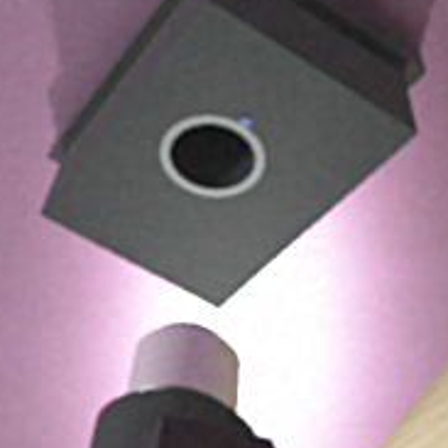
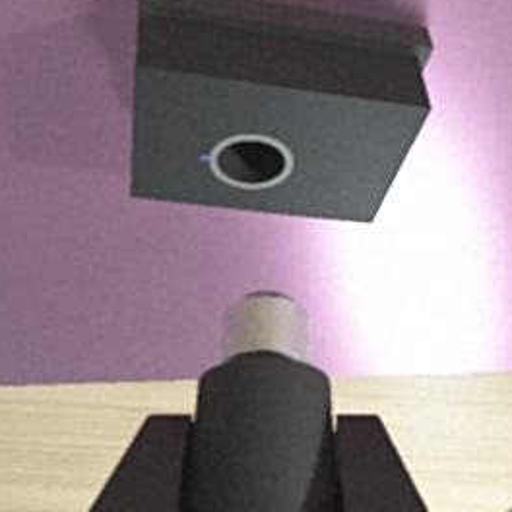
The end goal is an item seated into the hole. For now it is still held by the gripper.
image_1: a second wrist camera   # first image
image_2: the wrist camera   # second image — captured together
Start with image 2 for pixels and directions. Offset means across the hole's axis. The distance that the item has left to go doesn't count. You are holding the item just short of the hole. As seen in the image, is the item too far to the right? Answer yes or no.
Yes
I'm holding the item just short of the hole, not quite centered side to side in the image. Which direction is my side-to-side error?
Rightward.
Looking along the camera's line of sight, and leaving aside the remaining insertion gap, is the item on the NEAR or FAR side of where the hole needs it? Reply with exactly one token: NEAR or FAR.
NEAR
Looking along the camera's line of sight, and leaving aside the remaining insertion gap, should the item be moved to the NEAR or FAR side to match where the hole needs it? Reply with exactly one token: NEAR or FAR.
FAR
